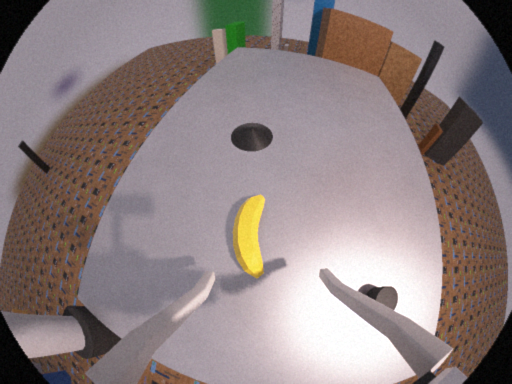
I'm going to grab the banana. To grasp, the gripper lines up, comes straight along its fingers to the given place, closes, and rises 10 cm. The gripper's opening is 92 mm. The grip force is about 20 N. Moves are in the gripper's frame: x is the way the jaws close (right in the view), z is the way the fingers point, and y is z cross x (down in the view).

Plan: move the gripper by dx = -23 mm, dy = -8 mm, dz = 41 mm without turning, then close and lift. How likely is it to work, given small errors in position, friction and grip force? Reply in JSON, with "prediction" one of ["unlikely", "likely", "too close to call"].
{"prediction": "too close to call"}

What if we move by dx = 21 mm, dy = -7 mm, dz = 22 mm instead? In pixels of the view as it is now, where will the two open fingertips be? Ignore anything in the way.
(240, 260) and (331, 255)
